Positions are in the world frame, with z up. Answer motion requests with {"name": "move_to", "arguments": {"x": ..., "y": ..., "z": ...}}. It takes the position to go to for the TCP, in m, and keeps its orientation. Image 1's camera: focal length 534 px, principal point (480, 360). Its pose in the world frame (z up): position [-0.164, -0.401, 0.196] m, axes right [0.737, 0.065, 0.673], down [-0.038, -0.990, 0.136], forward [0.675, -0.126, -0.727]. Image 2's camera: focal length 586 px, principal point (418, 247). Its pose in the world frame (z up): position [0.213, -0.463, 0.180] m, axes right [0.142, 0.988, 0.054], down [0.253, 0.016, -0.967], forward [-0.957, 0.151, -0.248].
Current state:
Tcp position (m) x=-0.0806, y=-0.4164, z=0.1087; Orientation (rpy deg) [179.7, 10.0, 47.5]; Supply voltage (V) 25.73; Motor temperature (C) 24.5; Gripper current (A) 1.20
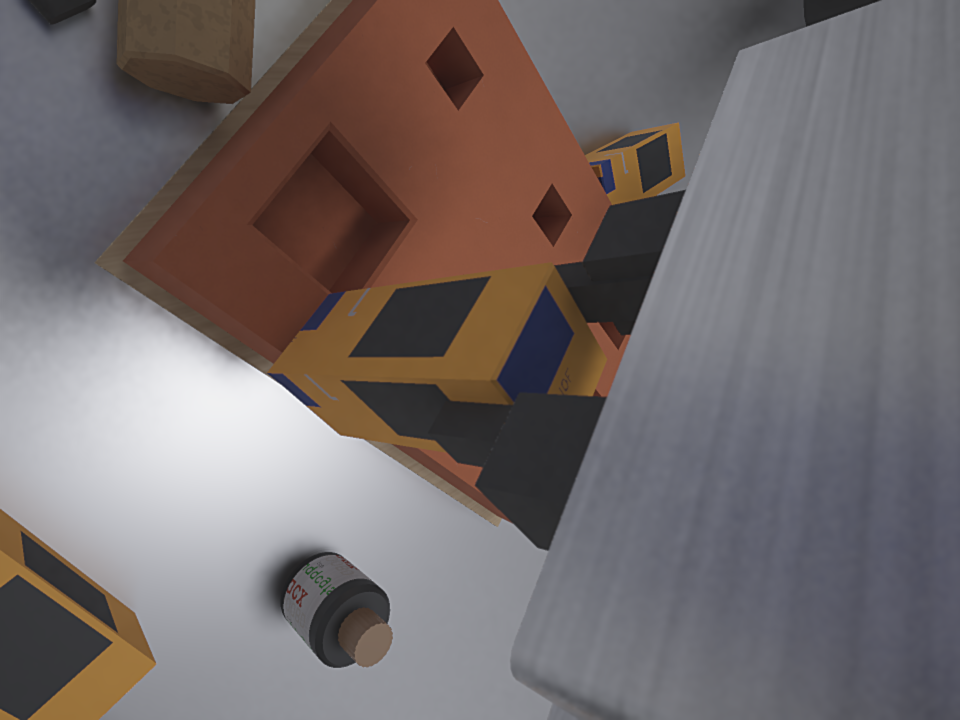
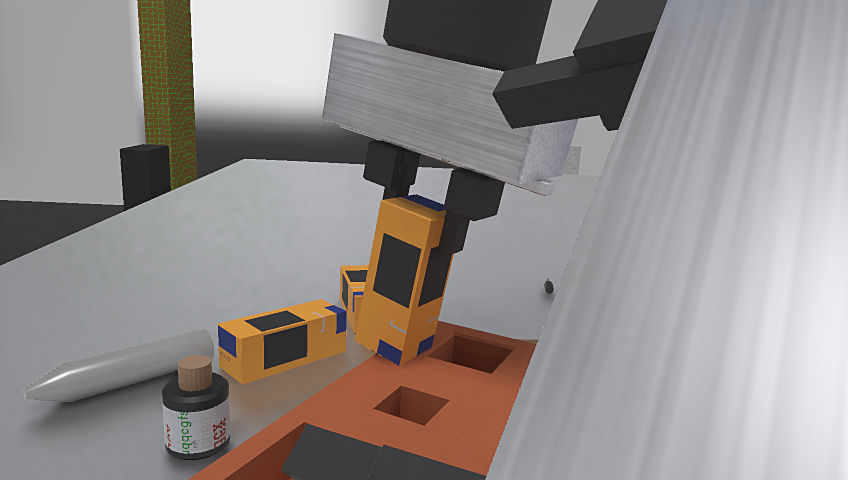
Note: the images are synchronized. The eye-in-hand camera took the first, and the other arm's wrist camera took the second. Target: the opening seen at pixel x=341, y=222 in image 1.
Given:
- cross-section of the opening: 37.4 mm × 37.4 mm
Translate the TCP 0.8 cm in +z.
{"name": "move_to", "arguments": {"x": -0.0806, "y": -0.4164, "z": 0.1167}}
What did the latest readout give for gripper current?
1.20 A
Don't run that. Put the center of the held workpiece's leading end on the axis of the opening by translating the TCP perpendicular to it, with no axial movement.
{"name": "move_to", "arguments": {"x": -0.0778, "y": -0.3727, "z": 0.1087}}
